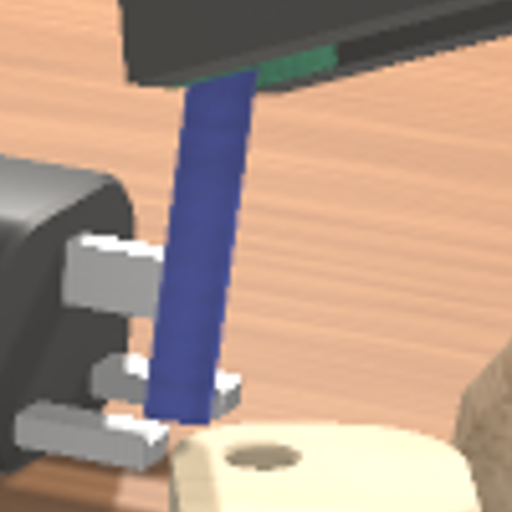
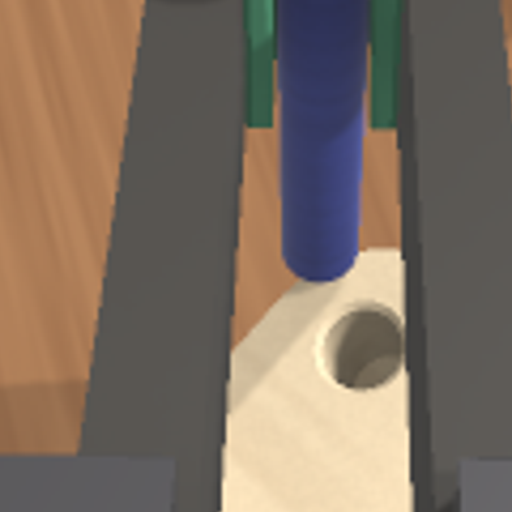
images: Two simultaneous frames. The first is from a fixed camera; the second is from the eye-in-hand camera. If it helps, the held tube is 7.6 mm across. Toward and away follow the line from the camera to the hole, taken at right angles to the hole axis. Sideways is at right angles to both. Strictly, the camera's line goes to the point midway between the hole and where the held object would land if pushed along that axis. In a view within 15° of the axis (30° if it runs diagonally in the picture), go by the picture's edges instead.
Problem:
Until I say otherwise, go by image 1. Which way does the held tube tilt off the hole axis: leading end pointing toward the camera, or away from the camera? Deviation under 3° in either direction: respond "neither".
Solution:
toward
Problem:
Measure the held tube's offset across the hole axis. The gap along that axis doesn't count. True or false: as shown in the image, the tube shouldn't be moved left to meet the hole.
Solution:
True
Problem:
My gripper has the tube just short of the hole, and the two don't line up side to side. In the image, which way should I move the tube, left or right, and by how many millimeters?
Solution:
Right, 9.4 mm
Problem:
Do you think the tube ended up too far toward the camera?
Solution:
No
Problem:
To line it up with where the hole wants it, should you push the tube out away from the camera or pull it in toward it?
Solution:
Pull in
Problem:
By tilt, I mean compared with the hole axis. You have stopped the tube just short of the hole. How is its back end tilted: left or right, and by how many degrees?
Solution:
Right, 4.1°
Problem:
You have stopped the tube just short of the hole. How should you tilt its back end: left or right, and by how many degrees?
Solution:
Left, 4.1°
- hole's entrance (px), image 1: (259,455)
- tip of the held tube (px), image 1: (176,420)
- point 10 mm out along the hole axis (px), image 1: (265,368)
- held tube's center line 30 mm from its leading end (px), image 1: (213,146)
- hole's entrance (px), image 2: (361,347)
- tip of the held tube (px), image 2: (319,248)
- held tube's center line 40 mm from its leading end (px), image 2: (323,13)
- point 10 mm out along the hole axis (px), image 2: (338,311)
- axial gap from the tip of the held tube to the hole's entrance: 2.4 mm
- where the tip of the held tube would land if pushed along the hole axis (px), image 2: (325,256)
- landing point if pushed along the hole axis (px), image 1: (174,440)
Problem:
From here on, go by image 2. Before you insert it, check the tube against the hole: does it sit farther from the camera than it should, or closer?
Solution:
Farther
